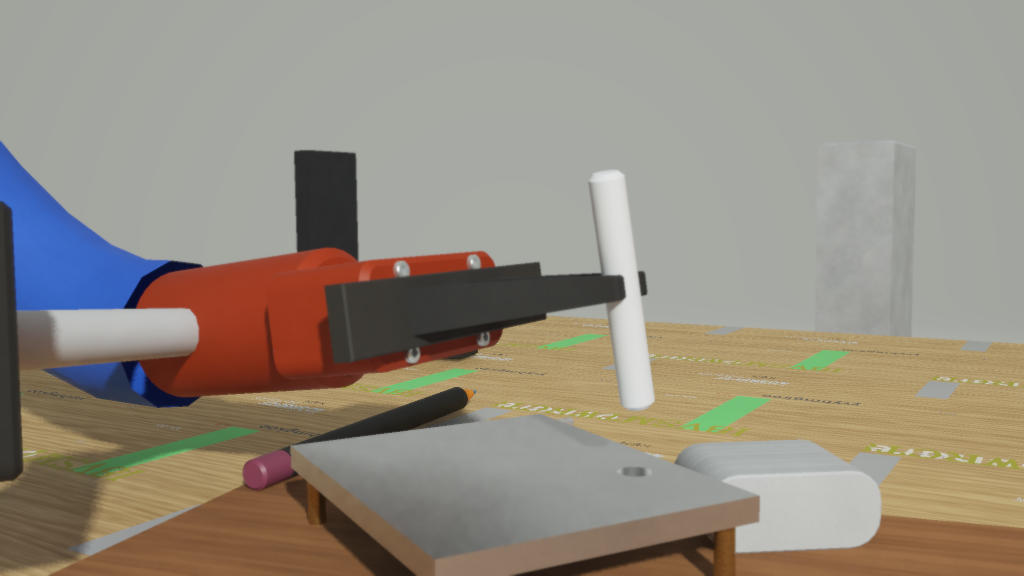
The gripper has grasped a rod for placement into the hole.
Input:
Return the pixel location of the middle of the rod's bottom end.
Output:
(638, 406)
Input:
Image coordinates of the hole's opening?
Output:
(635, 471)
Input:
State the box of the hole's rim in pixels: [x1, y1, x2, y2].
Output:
[617, 466, 652, 476]
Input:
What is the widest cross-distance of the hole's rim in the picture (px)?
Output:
36
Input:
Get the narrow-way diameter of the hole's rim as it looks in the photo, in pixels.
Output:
10
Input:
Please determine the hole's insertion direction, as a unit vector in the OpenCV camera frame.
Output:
[0.01, 1.00, 0.09]
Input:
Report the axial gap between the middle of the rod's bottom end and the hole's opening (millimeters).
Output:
16.8
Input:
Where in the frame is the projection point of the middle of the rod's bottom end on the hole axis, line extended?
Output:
(635, 405)
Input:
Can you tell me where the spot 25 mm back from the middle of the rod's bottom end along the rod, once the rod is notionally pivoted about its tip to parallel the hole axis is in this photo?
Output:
(638, 305)
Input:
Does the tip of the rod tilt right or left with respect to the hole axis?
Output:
Right
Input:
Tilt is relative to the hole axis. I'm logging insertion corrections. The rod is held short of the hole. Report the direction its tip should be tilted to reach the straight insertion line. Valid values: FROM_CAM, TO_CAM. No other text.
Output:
TO_CAM
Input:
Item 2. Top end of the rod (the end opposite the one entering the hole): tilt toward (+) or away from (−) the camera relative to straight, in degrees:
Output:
10°
